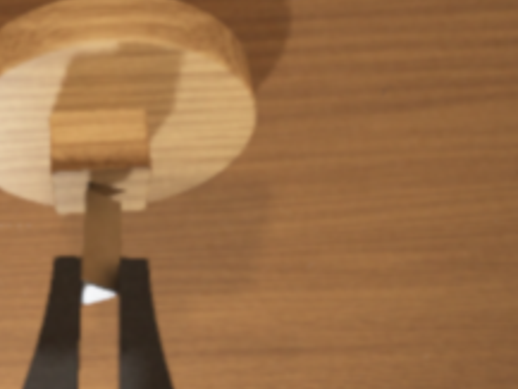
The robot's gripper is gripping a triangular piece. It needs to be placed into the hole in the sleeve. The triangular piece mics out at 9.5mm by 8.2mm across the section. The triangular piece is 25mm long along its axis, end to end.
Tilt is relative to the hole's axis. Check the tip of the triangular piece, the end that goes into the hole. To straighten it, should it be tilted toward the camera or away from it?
Toward the camera

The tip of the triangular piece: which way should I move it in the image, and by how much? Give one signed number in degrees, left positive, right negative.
4°

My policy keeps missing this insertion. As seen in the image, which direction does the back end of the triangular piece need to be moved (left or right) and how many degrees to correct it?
Right, 4 degrees

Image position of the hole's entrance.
(100,192)

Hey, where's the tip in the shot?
(97,200)

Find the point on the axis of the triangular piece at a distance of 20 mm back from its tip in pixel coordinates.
(95,273)

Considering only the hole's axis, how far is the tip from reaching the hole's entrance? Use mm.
2.4 mm

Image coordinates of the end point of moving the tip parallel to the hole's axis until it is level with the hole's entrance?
(97,190)
